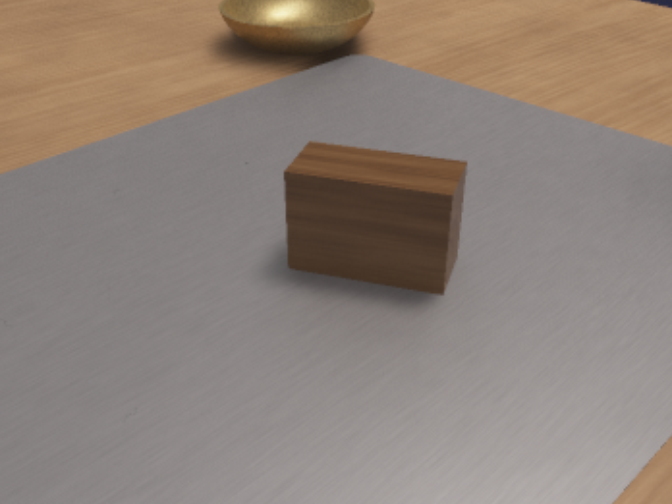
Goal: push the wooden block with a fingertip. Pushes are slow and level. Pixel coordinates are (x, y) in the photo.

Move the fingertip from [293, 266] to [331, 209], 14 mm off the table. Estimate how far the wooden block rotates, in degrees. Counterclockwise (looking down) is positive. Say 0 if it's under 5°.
-46
